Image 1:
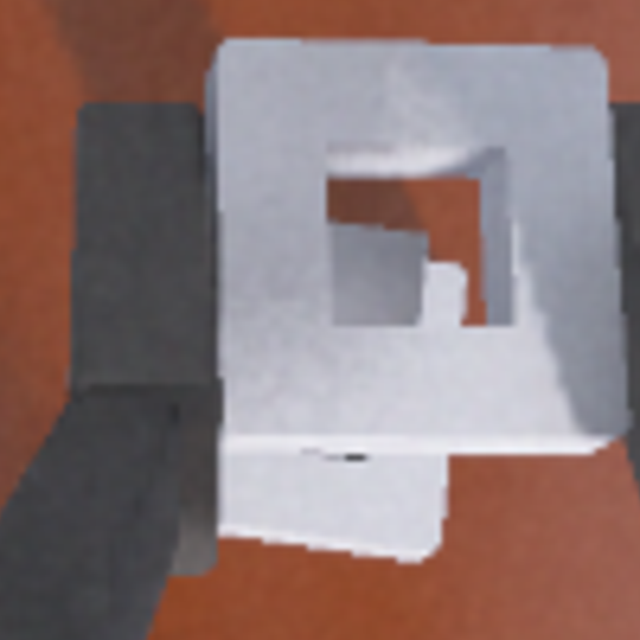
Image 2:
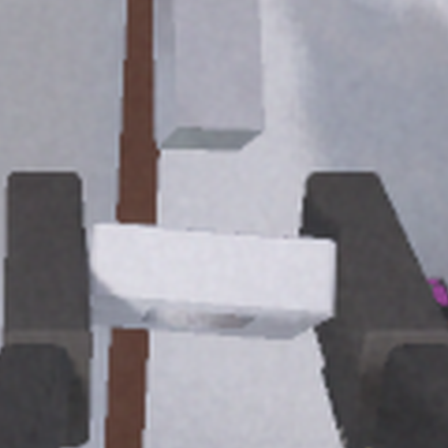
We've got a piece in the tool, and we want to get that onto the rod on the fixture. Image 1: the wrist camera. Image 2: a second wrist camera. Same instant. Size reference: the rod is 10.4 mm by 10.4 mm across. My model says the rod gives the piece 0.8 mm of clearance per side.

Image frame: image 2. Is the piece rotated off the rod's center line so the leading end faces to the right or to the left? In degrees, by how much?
right, 4°

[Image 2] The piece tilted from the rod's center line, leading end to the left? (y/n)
no
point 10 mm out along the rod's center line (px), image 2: (211, 222)
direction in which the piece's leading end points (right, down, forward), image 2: [0.08, -0.97, 0.24]
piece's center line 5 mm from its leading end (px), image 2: (198, 294)
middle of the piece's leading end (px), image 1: (396, 261)

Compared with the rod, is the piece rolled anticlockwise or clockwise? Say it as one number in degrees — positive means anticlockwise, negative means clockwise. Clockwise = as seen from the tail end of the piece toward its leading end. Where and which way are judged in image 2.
+8

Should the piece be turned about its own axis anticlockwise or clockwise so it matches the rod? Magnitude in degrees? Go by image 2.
clockwise, 8°
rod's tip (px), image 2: (209, 139)

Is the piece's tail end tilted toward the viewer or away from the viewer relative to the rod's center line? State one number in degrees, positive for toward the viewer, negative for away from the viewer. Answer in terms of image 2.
+1
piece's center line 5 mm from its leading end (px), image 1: (411, 244)
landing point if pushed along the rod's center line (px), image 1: (373, 304)
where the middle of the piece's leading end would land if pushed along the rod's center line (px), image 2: (196, 137)
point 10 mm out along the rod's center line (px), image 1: (366, 261)
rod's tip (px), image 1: (351, 293)
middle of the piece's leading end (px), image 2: (200, 251)

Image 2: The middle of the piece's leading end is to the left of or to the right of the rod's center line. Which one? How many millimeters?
left, 1.5 mm

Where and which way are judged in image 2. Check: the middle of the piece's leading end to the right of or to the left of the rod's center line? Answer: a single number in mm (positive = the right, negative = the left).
-1.5
